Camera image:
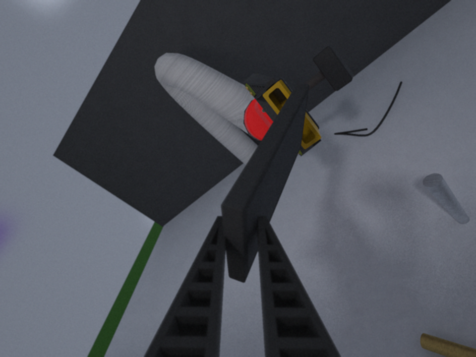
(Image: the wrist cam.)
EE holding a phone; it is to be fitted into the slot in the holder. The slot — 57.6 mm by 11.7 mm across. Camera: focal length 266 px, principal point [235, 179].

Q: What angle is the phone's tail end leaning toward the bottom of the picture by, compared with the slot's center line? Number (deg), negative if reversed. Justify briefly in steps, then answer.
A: Tip at [298, 118]
50 mm back along its center line: [282, 151]
If it were straight, that would be at [299, 131]
The difference has a component of 22.7 px toward the bottom of the picture
At about 1.52 px/mm, that's 22.7 / 1.52 = 14.9 mm
Its tail end leans asin(14.9 / 50) = 17° that way, so its tip points toward the top of the picture
So: 17

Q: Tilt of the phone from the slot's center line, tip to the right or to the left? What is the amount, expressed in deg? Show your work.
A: Tip at [298, 118]
50 mm back along its center line: [282, 151]
If it were straight, that would be at [299, 131]
The difference has a component of 15.6 px to the left
At about 1.58 px/mm, that's 15.6 / 1.58 = 9.9 mm
Its tail end leans asin(9.9 / 50) = 11° that way, so its tip points to the right
So: right, 11 degrees

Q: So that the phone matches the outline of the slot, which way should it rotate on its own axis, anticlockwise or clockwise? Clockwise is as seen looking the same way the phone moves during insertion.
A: anticlockwise

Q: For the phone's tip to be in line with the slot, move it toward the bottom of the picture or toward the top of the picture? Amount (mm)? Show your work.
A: Tip at [298, 118], slot at [292, 116]
Gap along the axis ≈ 30.8 mm
Pushed straight in, it lands at [298, 112]
Its miss has a component of 4.4 px toward the top of the picture
Scale that way ≈ 1.13 px/mm
Offset = 4.4 / 1.13 = 3.9 mm
So: down, 3.9 mm

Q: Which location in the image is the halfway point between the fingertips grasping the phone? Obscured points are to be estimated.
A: [241, 223]

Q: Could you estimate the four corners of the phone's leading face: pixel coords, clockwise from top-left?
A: [297, 83], [309, 84], [300, 147], [290, 145]

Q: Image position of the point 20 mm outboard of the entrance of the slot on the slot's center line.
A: [291, 120]

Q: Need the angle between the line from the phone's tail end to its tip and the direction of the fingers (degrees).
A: 23 degrees

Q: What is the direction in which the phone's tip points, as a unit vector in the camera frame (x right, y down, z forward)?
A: [0.39, -0.61, 0.69]
